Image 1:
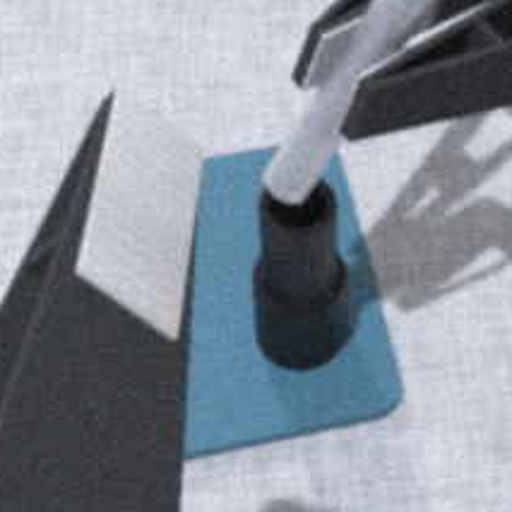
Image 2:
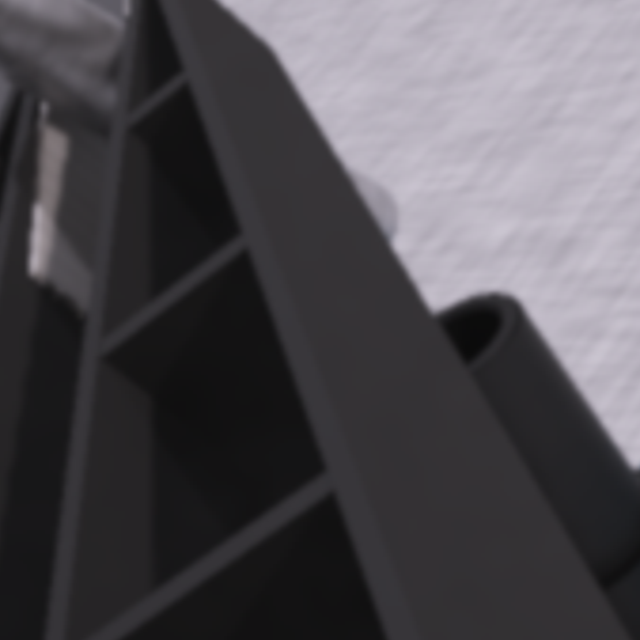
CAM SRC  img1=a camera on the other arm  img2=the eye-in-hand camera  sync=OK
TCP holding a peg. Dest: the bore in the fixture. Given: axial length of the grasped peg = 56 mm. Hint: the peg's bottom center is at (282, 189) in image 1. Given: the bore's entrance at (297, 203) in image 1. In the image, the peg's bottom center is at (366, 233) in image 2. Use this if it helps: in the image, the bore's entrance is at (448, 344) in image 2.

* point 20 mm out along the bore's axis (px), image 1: (295, 139)
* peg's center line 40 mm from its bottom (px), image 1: (382, 33)
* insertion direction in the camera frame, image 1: [-0.02, 0.74, 0.67]
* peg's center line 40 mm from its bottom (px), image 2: (81, 61)
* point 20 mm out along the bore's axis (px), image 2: (335, 179)
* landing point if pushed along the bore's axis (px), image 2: (430, 325)
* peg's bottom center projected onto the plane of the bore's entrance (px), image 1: (283, 225)

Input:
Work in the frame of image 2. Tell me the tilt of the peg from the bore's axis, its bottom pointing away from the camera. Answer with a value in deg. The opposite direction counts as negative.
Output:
26.2

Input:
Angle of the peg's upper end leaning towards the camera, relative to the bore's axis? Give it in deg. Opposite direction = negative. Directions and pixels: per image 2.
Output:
26.2

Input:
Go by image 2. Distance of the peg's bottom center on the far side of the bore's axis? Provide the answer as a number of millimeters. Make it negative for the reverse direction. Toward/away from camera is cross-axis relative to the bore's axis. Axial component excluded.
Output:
5.7

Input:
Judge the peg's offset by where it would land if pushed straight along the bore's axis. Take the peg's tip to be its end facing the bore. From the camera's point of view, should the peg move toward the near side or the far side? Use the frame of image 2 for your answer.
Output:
Toward the near side.

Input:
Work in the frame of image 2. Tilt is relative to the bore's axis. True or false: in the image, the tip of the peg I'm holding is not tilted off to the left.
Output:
True

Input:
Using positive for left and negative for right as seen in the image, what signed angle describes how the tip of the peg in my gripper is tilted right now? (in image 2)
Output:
-16.9°

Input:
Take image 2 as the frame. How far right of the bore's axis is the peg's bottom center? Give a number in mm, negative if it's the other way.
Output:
-0.4

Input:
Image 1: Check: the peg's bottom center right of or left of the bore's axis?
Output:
left

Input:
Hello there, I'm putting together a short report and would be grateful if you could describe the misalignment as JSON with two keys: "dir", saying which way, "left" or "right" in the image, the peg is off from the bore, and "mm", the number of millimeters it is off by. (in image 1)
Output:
{"dir": "left", "mm": 2.8}

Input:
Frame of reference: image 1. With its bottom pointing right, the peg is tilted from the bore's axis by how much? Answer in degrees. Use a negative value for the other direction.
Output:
-28.4
